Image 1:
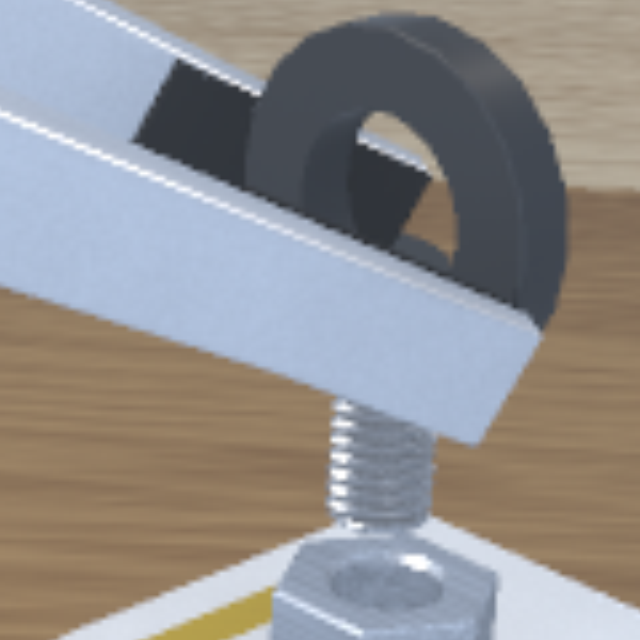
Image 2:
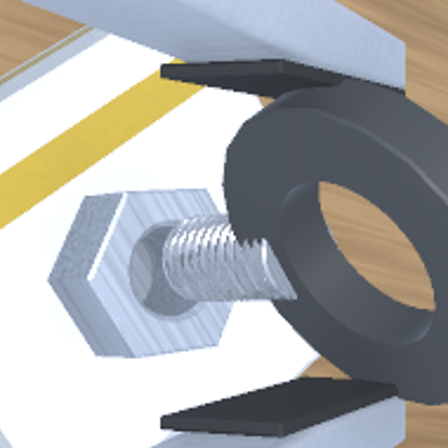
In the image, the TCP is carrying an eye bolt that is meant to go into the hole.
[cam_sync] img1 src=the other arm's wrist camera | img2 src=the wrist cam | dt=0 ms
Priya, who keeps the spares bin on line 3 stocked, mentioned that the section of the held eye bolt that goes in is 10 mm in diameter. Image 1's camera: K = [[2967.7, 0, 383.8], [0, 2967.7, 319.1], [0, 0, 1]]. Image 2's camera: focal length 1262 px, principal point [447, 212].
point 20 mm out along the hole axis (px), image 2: [278, 266]
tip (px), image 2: [197, 258]
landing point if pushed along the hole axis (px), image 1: [373, 574]

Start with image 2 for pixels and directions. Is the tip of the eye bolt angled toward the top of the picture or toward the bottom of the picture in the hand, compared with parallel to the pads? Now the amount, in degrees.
down, 3.4°
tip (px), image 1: [378, 513]
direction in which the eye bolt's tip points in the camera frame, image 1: [-0.07, 0.93, 0.36]
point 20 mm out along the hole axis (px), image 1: [402, 383]
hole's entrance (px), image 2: [174, 270]

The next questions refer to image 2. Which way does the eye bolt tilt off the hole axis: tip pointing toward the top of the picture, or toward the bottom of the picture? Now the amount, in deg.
down, 0.3°
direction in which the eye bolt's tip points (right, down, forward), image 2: [-0.71, 0.06, 0.70]
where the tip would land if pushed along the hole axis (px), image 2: [166, 260]
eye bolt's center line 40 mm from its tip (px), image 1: [407, 100]

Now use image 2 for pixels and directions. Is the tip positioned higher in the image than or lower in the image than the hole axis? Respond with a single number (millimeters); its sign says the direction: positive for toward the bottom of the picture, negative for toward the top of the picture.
-1.2

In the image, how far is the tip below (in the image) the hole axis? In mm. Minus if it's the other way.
-1.2

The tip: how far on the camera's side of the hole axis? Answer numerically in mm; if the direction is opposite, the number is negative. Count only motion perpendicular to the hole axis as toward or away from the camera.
1.0
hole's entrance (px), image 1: [387, 580]

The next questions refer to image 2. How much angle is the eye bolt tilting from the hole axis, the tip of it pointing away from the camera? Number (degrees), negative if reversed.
0.0

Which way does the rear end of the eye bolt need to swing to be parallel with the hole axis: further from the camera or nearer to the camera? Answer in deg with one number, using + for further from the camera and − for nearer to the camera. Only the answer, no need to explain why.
0.0

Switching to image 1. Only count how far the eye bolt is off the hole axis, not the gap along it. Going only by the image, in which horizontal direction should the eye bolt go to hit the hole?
Rightward
